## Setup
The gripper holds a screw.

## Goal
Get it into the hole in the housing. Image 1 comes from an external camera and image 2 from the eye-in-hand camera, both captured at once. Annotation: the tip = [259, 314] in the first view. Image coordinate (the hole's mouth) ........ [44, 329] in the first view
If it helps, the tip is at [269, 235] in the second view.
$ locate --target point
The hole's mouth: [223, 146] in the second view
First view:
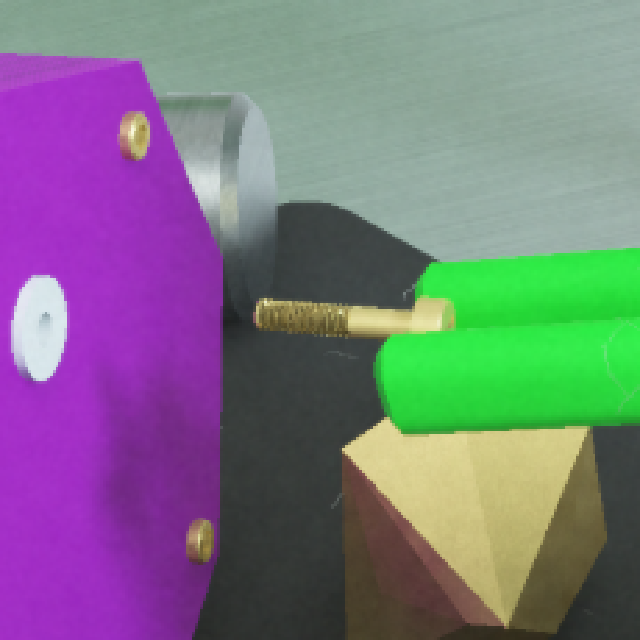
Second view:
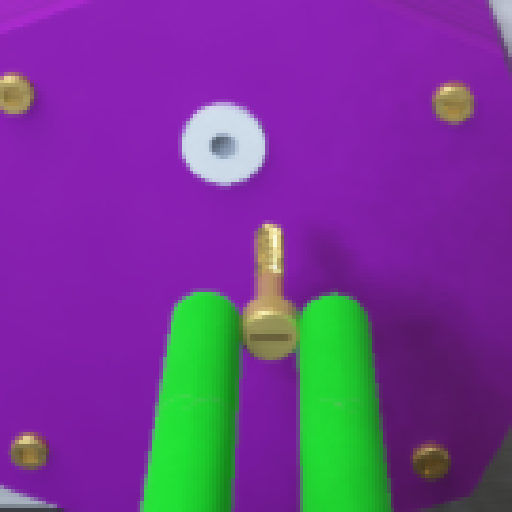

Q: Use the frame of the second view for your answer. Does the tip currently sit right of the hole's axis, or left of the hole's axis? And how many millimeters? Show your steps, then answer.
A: Tip at [269, 235], hole at [223, 146]
Gap along the axis ≈ 19.5 mm
Pushed straight in, it lands at [271, 147]
Its miss has a component of 47.7 px right
Scale that way ≈ 8.61 px/mm
Offset = 47.7 / 8.61 = 5.5 mm
Final answer: 5.5 mm right
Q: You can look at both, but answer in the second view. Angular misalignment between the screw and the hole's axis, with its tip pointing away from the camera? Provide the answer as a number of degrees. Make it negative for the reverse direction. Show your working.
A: If it were straight, the screw would be seen about 31° from end-on
It's seen about 32° from end-on
Its tail end leans 32 - 31 = 1° away from the camera, so its tip points toward the camera
Final answer: -1
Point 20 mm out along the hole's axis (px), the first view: [244, 346]
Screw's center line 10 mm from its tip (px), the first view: [362, 322]
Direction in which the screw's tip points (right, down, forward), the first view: [-0.94, -0.09, 0.32]
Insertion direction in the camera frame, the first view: [-0.94, -0.09, 0.34]
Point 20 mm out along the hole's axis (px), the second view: [216, 236]
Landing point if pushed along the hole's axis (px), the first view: [67, 297]
